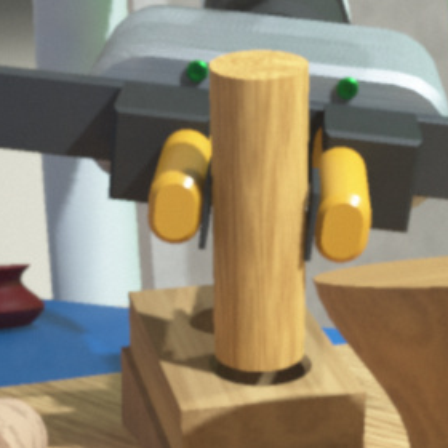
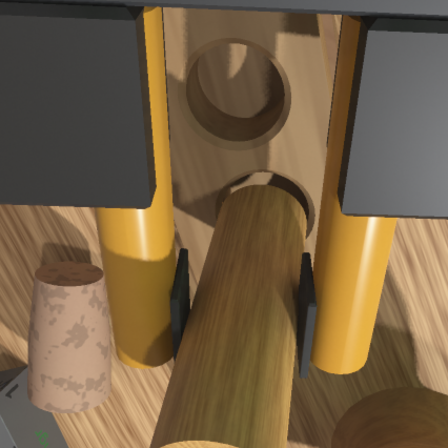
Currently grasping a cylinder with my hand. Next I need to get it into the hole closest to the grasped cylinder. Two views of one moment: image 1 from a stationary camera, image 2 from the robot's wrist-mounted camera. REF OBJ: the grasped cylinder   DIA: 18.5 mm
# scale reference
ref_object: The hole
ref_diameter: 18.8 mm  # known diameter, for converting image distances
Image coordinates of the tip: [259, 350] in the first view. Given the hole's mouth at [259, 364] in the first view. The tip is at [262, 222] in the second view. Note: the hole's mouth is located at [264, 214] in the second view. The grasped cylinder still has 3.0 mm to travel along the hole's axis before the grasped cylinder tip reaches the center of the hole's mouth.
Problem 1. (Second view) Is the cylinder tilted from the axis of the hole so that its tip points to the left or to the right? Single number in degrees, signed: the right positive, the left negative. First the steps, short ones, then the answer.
Tip at [262, 222]
50 mm back along its center line: [224, 421]
If it were straight, that would be at [227, 412]
The difference has a component of 1.7 px to the left
At about 6.99 px/mm, that's 1.7 / 6.99 = 0.2 mm
Its tail end leans asin(0.2 / 50) = 0° that way
Final answer: 0
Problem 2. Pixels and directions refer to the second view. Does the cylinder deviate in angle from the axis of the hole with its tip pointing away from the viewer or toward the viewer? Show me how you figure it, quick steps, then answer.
If it were straight, the cylinder would be seen about 33° from end-on
It's seen about 36° from end-on
Its tail end leans 36 - 33 = 3° away from the viewer, so its tip points toward the viewer
Final answer: toward
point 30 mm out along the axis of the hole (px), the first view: [261, 225]
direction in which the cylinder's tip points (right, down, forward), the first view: [0.02, 0.86, 0.52]
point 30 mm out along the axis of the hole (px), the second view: [248, 306]
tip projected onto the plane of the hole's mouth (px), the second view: [263, 215]
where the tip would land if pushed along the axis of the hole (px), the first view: [259, 364]
